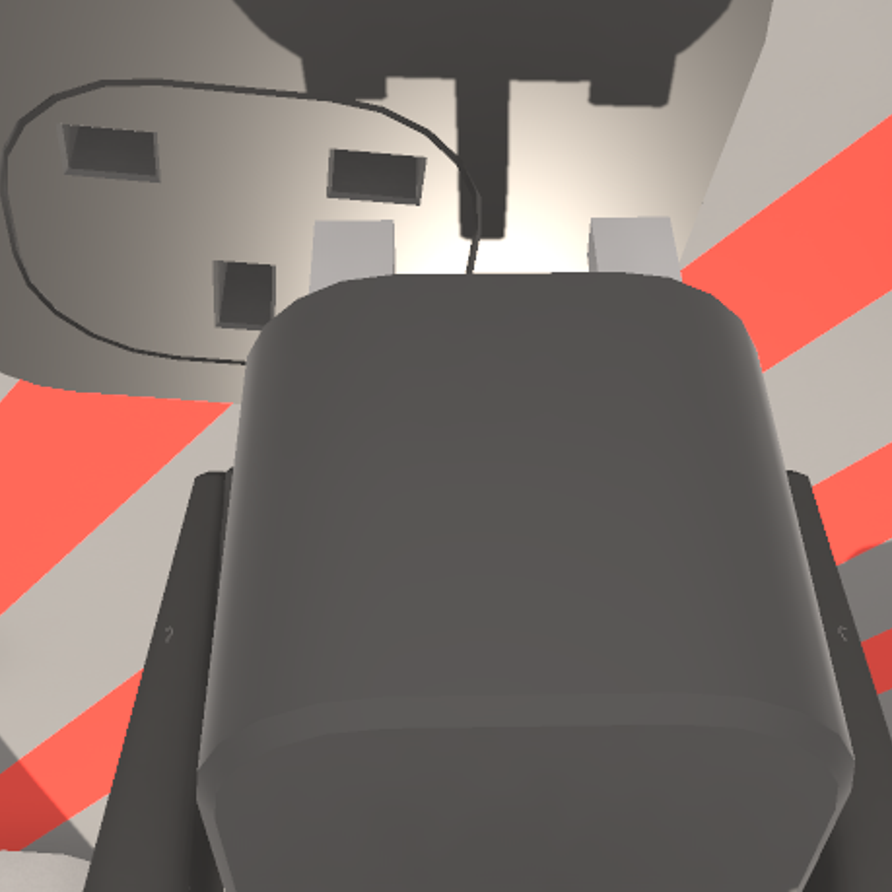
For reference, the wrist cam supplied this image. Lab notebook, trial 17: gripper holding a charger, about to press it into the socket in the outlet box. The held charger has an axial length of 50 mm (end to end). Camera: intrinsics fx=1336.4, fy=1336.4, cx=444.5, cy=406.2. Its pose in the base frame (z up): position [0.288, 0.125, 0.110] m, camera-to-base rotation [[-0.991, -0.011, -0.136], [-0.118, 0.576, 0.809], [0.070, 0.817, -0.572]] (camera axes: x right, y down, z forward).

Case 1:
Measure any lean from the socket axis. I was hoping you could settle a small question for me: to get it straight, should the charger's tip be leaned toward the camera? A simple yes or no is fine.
Yes
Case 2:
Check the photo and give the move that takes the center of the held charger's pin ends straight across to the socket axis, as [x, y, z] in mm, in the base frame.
[21.6, 1.4, -1.6]
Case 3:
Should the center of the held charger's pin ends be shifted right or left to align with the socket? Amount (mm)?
Left, 22 mm
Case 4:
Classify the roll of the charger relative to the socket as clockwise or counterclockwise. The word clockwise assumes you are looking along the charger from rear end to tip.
Counterclockwise
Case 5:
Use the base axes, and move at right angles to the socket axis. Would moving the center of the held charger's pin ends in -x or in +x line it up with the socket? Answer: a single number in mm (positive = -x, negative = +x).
-22
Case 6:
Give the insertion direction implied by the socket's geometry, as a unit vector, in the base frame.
[-0.08, 0.00, -1.00]
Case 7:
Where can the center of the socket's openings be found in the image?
(244, 243)
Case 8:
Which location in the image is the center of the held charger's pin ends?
(489, 318)
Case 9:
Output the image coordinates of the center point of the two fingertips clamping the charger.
(498, 493)
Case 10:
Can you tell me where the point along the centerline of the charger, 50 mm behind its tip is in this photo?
(518, 888)
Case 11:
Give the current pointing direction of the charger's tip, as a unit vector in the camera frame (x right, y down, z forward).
[-0.01, -0.74, 0.67]
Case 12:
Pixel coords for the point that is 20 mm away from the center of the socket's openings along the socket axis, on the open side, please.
(221, 428)
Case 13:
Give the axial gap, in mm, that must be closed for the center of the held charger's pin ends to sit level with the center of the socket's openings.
8 mm
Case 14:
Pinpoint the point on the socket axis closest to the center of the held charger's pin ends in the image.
(236, 308)
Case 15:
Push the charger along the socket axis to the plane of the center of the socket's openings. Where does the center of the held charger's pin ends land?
(488, 252)
